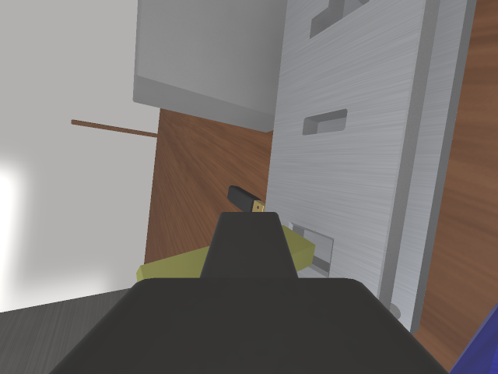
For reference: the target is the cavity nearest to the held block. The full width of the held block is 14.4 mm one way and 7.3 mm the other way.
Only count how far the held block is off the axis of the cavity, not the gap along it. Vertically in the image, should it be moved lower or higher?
Lower
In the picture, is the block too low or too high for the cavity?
It's too high in the picture.
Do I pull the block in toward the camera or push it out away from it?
Pull it in toward the camera, 1 mm.
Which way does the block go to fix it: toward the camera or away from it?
Toward the camera, 1 mm.
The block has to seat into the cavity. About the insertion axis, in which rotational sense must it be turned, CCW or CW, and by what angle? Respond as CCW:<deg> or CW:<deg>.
CCW:10
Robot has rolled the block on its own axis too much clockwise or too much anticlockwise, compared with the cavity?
clockwise
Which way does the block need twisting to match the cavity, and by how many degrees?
Counterclockwise, 10°
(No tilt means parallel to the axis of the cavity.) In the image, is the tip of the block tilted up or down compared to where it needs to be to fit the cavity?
up
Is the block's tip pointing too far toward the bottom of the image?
No
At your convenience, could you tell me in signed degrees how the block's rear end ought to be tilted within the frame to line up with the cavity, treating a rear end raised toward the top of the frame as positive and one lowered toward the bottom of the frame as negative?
+9°
